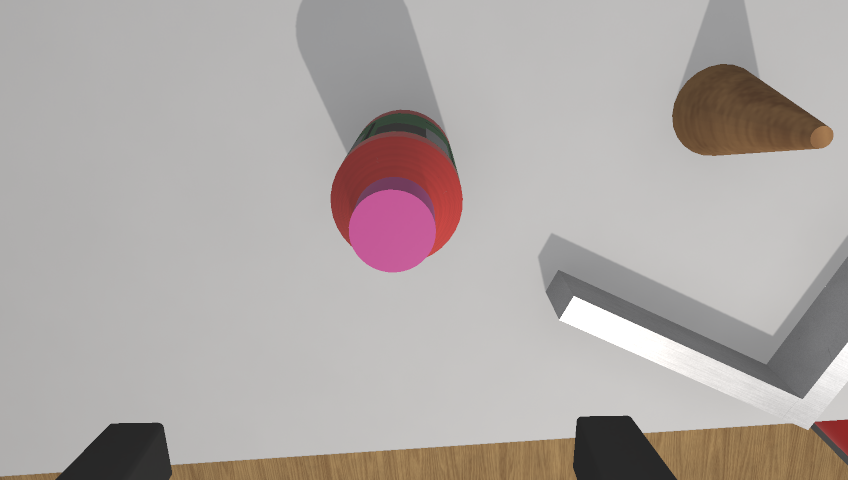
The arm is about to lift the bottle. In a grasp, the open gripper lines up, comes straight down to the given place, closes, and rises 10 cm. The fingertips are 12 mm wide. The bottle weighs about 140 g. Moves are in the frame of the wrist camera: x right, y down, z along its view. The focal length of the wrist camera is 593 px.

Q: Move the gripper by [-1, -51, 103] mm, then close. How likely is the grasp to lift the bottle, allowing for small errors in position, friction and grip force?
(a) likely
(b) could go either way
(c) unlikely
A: a

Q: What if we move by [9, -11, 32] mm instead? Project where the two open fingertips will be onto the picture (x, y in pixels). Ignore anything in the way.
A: [267, 352] and [579, 348]

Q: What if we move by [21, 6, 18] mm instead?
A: [305, 450] and [653, 445]

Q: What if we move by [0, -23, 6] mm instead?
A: [182, 315] and [566, 310]

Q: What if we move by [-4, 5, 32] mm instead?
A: [211, 422] and [523, 418]
